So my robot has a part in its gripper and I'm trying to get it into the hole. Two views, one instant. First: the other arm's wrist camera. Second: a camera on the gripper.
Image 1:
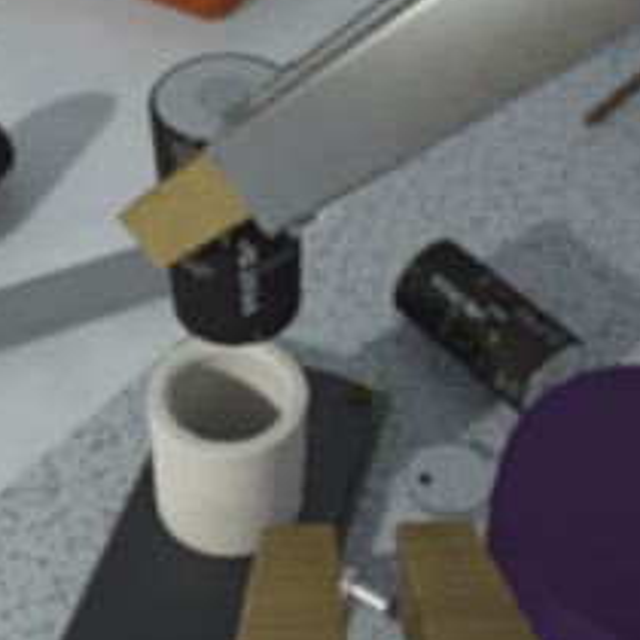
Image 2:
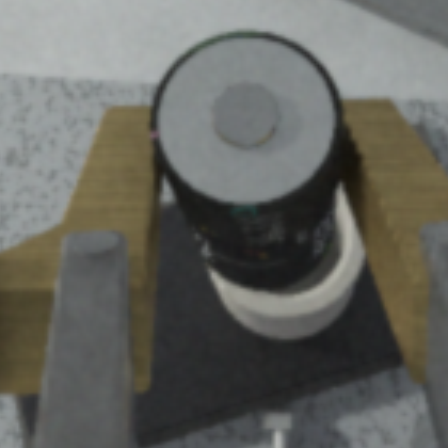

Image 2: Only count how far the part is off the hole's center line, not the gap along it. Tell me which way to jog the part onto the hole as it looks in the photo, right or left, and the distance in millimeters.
Right, 4 millimeters
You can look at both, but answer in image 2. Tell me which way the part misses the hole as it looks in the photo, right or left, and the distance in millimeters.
Left, 4 millimeters
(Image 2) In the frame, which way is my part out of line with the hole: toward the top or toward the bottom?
bottom
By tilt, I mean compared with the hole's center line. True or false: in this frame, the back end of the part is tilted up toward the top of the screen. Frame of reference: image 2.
True
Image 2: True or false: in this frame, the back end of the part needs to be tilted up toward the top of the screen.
False
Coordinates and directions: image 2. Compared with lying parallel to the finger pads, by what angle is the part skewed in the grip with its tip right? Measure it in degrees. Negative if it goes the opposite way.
5.1
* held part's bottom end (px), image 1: (237, 300)
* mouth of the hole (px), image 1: (227, 391)
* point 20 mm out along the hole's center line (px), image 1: (226, 332)
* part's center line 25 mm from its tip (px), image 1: (231, 206)
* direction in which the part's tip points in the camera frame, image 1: [0.03, 0.66, 0.75]
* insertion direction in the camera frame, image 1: [-0.02, 0.65, 0.76]
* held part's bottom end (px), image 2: (262, 217)
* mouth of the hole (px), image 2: (282, 229)
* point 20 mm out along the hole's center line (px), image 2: (282, 207)
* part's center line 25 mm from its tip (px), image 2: (255, 174)
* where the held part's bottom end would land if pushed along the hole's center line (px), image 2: (266, 255)
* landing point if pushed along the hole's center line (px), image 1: (238, 412)
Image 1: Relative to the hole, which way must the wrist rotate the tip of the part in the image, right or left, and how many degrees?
Left, 2.5 degrees
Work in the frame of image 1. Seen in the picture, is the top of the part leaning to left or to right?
left
